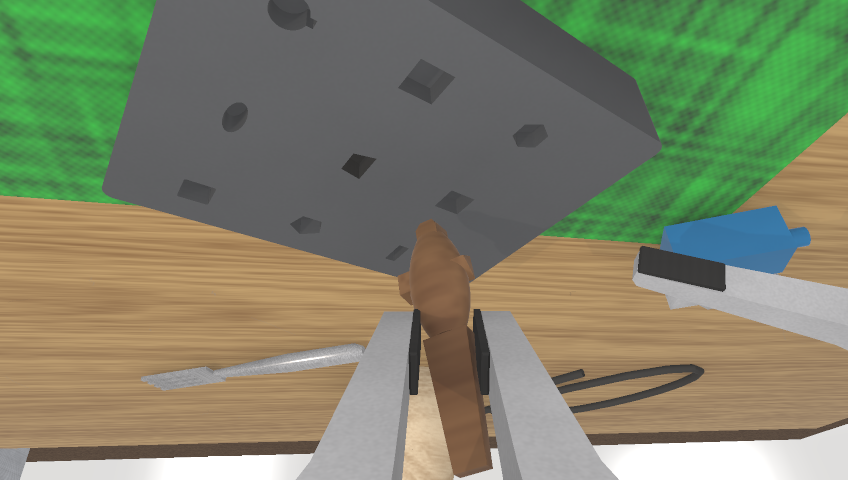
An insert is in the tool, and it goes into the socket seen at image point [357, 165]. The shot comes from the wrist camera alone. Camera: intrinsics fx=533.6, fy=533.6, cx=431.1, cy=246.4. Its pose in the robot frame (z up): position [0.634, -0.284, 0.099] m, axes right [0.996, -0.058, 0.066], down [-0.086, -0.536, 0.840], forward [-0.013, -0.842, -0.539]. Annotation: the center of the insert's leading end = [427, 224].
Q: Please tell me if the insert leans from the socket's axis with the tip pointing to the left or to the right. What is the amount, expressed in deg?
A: Left, 4°

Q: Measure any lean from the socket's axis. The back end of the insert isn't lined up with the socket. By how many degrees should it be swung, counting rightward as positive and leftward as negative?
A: -4°

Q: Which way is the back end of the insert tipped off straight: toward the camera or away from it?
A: The back end is tipped toward the camera.

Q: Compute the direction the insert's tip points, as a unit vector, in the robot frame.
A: [-0.08, -0.10, -0.99]

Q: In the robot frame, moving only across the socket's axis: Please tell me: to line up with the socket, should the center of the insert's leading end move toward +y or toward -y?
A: +y

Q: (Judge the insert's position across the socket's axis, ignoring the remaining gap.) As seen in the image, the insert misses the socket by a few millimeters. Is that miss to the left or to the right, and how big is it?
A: To the right, 16 mm

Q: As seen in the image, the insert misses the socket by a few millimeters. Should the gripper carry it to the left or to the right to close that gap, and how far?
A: To the left, 16 mm

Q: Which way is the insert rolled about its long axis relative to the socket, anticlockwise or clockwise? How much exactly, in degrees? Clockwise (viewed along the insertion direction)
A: Clockwise, 30°

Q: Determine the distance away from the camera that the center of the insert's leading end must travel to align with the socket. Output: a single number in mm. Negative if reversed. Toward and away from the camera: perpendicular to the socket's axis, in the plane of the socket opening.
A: -13

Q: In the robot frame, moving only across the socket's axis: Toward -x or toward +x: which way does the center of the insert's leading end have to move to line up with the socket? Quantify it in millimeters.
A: -x, 15 mm

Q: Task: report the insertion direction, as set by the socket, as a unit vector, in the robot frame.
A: [0.00, 0.00, -1.00]

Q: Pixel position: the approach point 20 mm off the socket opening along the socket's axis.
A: [356, 236]

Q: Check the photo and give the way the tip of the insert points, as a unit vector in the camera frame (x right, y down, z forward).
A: [-0.14, -0.77, 0.62]

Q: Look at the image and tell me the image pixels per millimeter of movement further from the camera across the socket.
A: 2.9

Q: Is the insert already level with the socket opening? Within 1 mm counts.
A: No

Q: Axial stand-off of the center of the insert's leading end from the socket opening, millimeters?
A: 8 mm

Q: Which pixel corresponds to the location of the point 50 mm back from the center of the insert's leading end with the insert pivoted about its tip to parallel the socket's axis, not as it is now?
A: [443, 431]

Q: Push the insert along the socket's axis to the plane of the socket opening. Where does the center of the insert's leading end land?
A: [425, 197]
